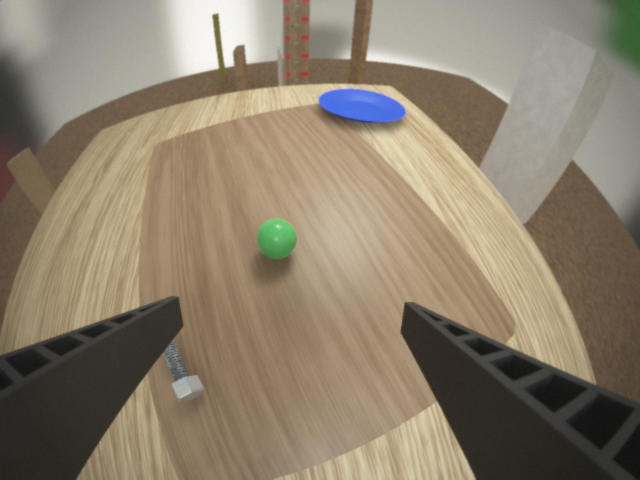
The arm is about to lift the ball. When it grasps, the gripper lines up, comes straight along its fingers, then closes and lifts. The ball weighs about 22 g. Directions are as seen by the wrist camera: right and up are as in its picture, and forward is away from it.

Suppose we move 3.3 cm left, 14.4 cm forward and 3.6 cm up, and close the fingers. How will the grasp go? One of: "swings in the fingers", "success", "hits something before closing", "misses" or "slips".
success

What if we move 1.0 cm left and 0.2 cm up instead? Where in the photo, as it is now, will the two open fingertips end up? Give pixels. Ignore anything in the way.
(164, 305) and (382, 314)

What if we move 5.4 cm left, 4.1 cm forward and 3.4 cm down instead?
(153, 334) and (292, 350)

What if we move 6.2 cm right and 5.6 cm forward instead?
(316, 292) and (456, 287)
